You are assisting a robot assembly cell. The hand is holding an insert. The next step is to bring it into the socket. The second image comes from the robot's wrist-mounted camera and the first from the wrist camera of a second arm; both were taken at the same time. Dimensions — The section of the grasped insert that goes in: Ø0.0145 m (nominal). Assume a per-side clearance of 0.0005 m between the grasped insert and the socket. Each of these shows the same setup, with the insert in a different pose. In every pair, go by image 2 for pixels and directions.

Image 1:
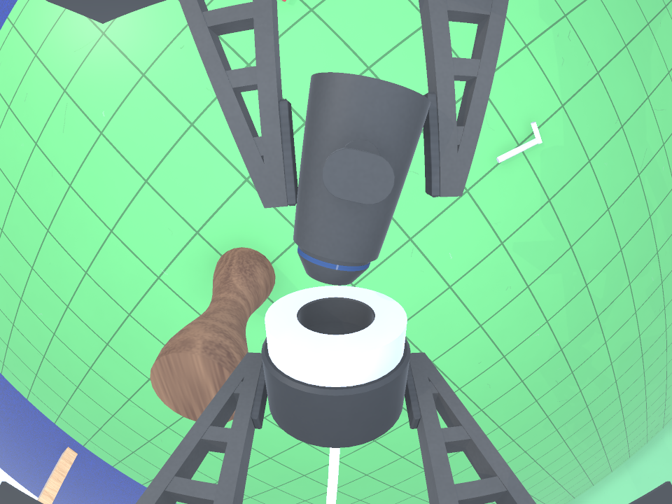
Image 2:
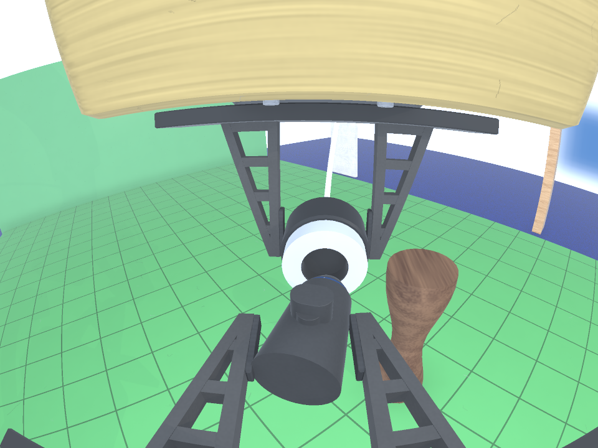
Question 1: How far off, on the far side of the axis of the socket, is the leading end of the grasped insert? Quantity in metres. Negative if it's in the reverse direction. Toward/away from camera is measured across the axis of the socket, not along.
+0.0014

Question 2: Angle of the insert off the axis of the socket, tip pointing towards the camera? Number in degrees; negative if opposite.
-0.8

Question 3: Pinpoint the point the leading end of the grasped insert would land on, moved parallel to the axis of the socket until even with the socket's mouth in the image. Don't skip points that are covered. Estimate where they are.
[328, 271]

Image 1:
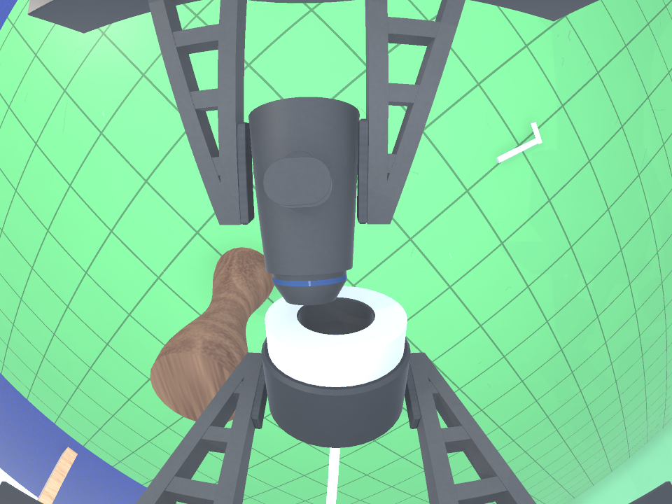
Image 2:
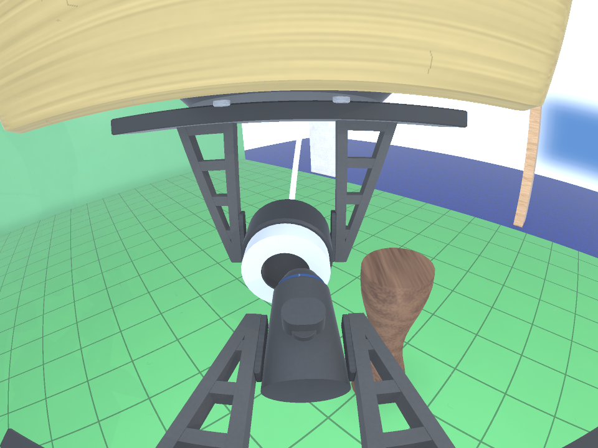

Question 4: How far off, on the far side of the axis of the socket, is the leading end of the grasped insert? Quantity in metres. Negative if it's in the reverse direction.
-0.0015

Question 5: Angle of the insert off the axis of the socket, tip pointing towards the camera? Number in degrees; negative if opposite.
+13.2

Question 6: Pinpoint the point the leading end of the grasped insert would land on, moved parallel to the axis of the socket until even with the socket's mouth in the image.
[300, 270]

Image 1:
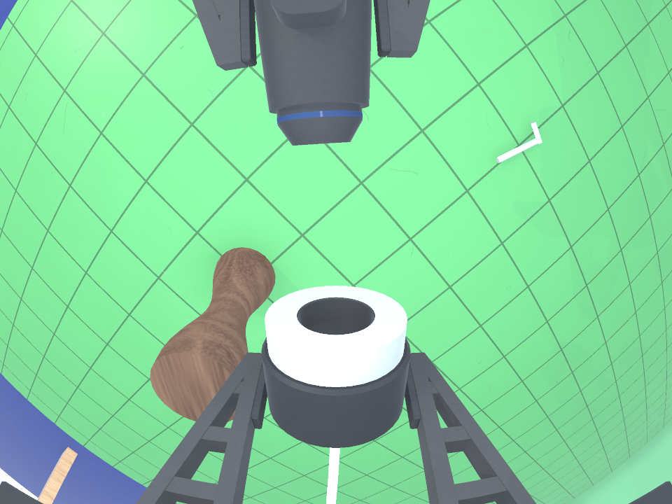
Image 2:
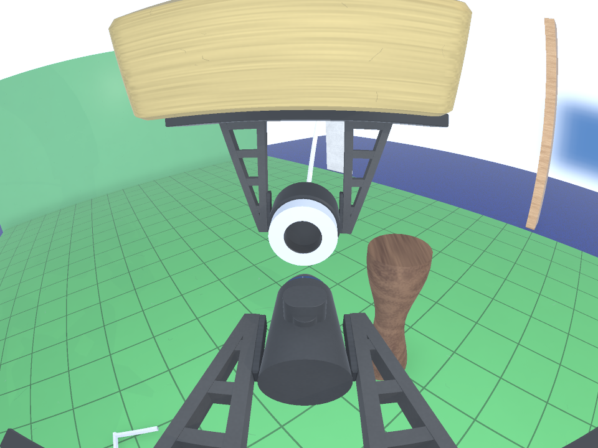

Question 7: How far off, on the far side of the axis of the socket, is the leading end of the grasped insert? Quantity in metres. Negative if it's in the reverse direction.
-0.0031

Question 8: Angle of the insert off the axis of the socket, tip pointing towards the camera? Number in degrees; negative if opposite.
-0.4

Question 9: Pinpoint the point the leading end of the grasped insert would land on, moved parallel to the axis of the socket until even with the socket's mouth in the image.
[308, 232]

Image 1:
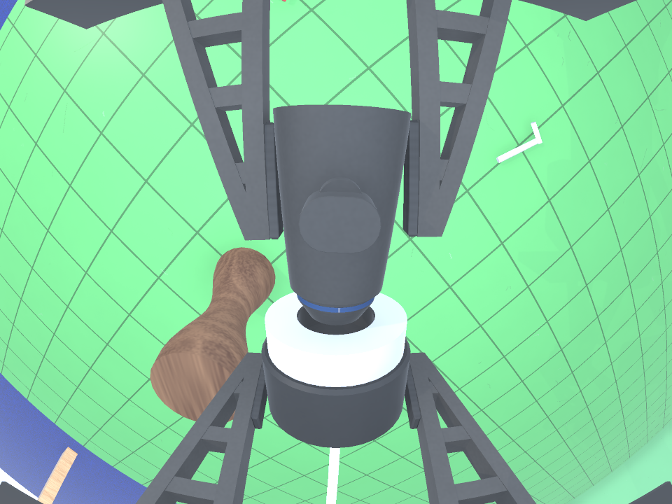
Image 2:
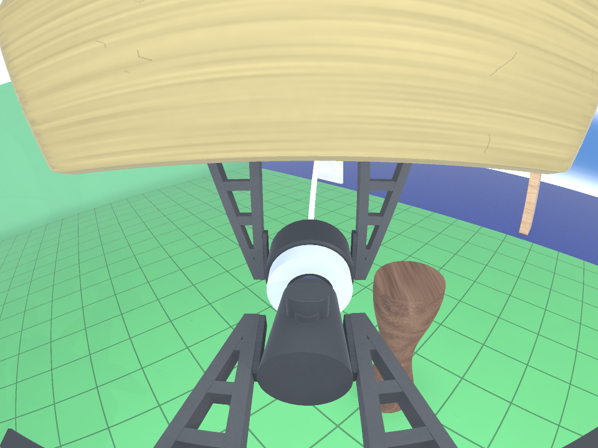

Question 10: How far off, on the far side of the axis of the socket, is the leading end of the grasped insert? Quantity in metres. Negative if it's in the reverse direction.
-0.0043

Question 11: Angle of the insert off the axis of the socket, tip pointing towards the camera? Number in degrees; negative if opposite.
-2.5

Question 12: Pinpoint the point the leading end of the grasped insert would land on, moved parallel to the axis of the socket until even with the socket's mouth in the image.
[310, 282]

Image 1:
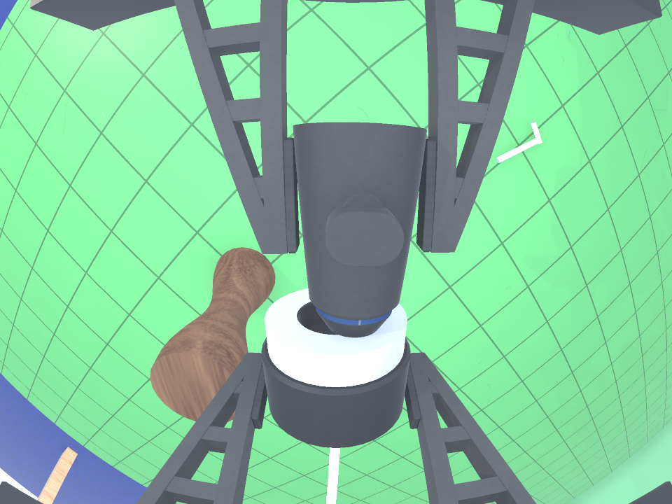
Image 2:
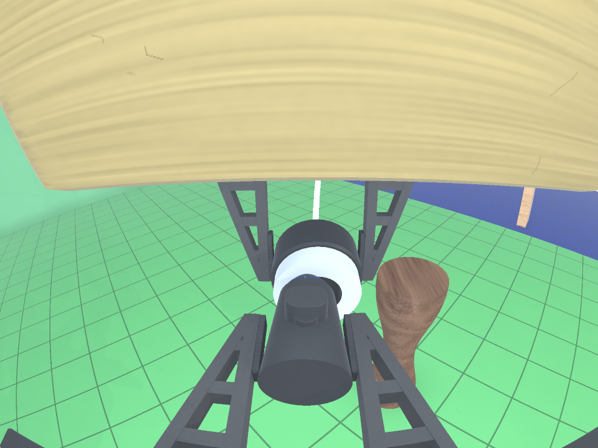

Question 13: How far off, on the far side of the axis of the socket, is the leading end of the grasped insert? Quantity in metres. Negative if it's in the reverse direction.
-0.0046

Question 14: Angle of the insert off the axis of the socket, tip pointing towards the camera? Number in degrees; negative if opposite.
-0.1

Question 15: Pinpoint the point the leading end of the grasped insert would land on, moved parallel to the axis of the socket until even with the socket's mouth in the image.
[307, 285]
